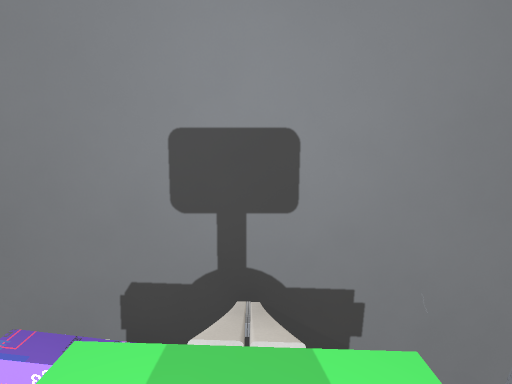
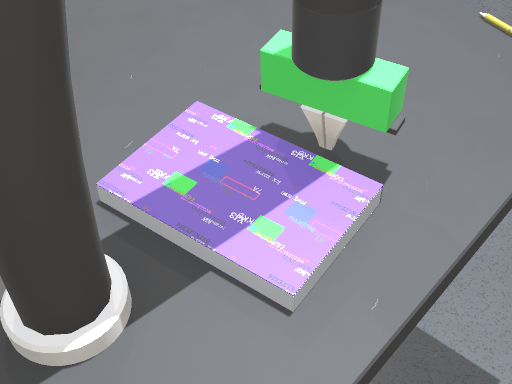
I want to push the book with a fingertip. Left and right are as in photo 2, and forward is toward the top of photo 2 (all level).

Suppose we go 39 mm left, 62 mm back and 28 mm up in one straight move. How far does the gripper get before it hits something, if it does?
About 28 mm
